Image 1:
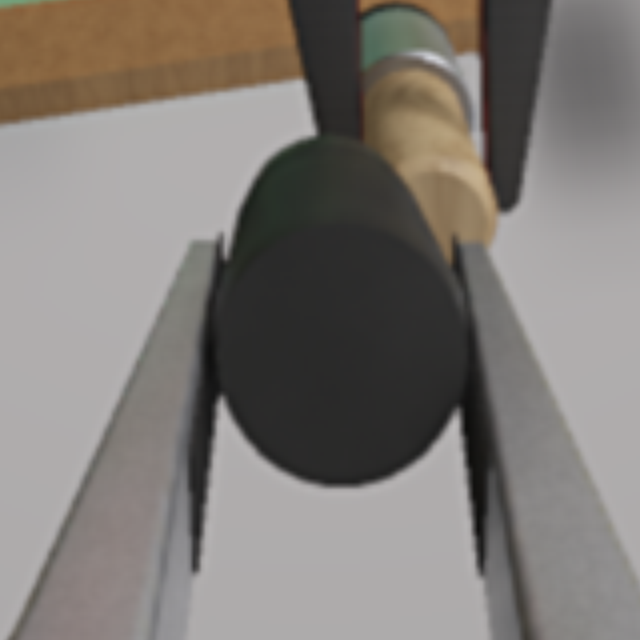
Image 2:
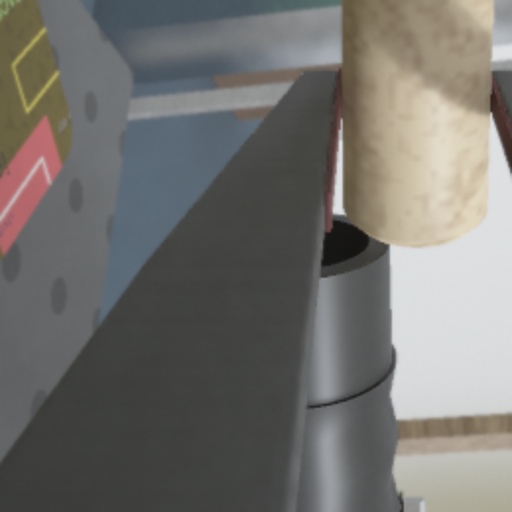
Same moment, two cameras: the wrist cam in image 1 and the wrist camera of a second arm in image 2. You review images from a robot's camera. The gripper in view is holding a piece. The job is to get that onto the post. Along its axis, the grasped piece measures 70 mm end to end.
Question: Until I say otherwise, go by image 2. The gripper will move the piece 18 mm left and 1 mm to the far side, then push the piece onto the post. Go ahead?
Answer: Not yet. That move goes the wrong way. Tilt the piece's tail end 11° to the far side, pivoting on its leading end. Shift the piece 18 mm right and 1 mm to the far side. Then guide it straight on.
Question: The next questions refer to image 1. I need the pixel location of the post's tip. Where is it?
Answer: (434, 223)
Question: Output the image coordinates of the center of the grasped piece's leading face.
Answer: (327, 222)
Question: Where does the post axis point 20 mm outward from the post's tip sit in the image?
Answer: (446, 275)
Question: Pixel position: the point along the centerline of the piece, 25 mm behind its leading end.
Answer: (331, 258)
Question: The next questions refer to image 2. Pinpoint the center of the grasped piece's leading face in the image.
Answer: (295, 242)
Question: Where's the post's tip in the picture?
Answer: (414, 216)
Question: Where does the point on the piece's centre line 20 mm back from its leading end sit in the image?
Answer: (298, 373)
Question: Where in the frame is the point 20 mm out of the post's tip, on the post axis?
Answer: (413, 333)
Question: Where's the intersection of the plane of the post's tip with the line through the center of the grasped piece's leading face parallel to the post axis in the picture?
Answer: (295, 222)
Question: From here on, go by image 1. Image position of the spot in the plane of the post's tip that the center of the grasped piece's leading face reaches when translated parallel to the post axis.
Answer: (327, 214)
